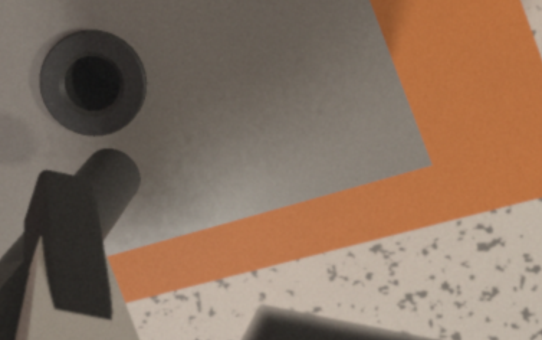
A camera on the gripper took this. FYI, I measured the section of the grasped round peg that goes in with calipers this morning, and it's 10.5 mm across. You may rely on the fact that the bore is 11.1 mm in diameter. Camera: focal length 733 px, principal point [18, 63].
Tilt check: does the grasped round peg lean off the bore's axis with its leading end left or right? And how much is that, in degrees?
9° right

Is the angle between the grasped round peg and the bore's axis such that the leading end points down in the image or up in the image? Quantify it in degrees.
6° up

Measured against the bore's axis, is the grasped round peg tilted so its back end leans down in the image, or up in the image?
down

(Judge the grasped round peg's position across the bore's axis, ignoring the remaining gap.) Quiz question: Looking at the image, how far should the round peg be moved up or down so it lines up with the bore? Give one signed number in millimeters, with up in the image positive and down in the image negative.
+13.4 mm

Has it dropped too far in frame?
Yes
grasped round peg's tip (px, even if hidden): [114, 173]
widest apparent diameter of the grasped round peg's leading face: 49 px
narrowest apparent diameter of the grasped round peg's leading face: 41 px
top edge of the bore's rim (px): [91, 56]
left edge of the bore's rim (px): [63, 82]
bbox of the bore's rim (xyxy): [63, 56, 119, 112]
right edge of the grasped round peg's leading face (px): [137, 177]
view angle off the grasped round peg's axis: 32°
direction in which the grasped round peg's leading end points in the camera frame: [0.43, -0.29, 0.85]
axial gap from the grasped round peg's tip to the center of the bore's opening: 11.3 mm
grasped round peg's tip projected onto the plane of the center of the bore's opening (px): [123, 153]
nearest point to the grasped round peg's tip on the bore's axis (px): [79, 98]
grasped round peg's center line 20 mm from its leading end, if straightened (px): [93, 216]
